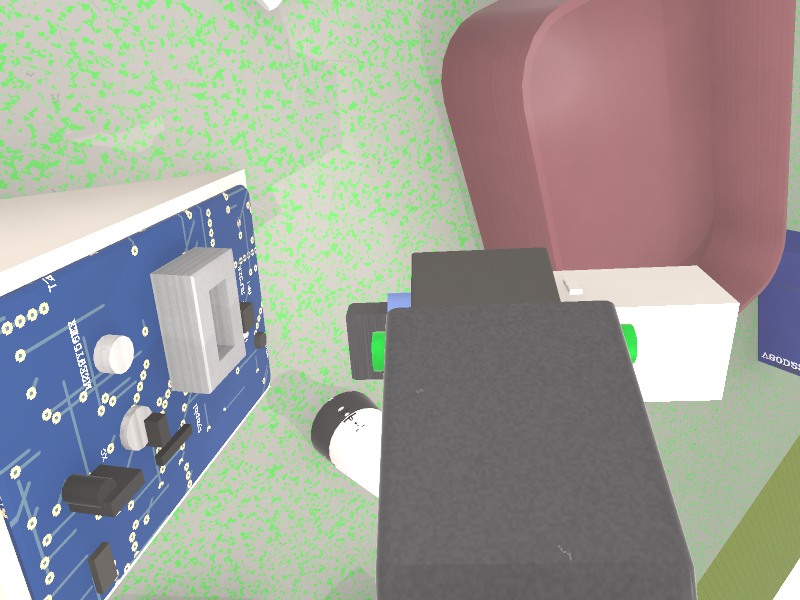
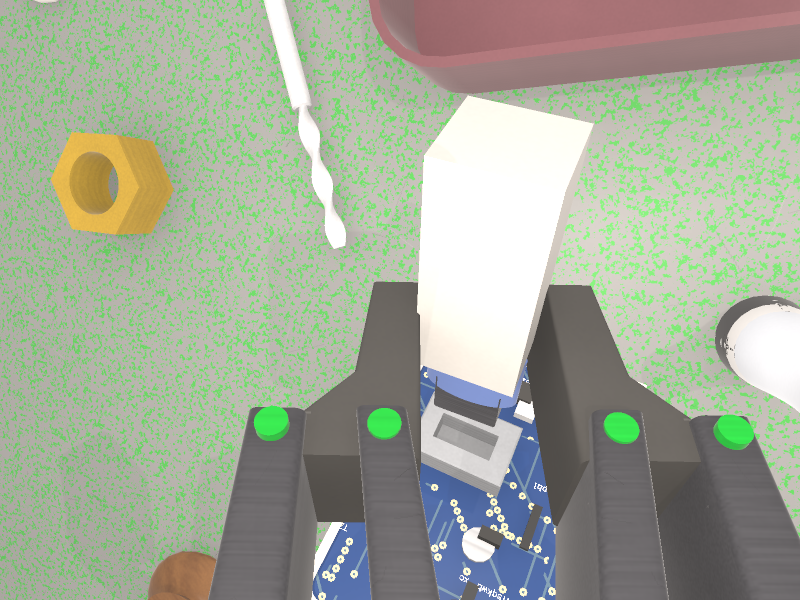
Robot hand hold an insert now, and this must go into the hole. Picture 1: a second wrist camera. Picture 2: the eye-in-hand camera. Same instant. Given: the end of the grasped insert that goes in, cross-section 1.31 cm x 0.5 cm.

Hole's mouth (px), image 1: (222, 319)
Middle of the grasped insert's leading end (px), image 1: (350, 341)
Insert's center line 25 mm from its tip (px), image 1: (488, 337)
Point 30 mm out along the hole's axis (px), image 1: (369, 329)
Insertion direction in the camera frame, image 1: [-0.98, -0.05, 0.19]
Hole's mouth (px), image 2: (465, 436)
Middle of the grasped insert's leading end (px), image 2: (467, 407)
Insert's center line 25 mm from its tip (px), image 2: (480, 329)
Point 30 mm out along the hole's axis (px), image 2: (475, 382)
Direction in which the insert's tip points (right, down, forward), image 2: [-0.01, 0.68, 0.73]
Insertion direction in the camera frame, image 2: [0.03, 0.56, 0.83]
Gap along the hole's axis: 27.5 mm
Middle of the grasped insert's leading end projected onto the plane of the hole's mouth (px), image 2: (460, 453)
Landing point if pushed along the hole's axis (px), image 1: (211, 332)
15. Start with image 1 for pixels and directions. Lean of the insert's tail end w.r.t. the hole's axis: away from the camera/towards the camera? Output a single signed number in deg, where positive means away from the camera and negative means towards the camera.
7.0
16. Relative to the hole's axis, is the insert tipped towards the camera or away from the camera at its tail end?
Away
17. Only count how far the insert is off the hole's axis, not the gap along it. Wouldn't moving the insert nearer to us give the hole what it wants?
No
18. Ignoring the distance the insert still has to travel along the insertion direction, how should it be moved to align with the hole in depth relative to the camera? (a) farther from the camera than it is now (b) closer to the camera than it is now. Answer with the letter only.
a
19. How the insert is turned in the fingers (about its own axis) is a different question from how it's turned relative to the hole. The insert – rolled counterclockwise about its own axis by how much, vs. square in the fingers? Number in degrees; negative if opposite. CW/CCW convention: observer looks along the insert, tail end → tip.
-22.9
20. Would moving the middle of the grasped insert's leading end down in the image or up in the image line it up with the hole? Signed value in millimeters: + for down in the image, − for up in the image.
-2.5
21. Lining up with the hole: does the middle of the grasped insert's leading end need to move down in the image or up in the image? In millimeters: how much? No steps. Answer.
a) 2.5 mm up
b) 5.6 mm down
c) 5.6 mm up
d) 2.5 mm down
a
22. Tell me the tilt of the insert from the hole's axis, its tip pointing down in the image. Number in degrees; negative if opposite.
5.7
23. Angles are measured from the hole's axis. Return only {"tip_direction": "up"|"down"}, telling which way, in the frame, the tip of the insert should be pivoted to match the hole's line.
{"tip_direction": "up"}
